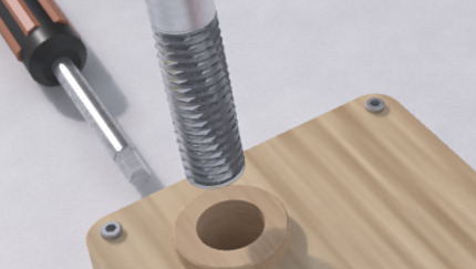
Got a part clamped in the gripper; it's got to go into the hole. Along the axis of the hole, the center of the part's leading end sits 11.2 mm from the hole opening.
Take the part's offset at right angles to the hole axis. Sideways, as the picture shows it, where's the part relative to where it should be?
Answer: Too far left
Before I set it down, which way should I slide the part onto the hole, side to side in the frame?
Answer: Right
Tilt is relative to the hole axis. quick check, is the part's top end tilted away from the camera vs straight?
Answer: yes
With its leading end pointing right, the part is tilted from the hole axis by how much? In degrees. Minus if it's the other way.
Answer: +2
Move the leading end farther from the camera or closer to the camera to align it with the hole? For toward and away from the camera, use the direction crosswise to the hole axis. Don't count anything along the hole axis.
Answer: closer
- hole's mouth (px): (230, 224)
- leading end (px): (215, 170)
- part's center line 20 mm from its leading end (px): (197, 86)
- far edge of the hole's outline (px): (226, 200)
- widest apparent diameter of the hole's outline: 70 px
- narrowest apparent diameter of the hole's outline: 50 px
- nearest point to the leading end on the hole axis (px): (224, 183)
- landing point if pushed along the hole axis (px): (222, 212)
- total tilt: 4°
